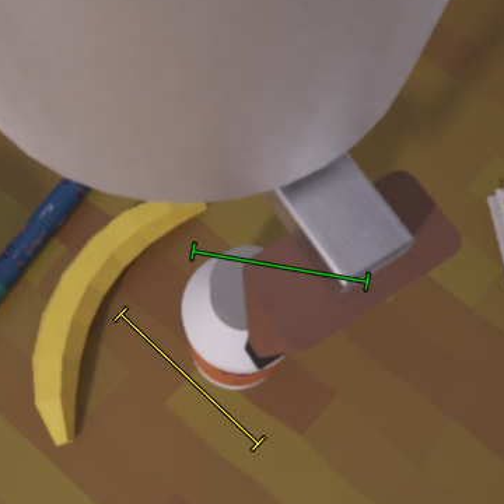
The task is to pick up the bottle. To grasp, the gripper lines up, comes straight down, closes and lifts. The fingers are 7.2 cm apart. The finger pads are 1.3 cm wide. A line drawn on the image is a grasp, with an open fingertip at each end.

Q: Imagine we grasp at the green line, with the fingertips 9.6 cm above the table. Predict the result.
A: It slips out of the fingers as they lift.
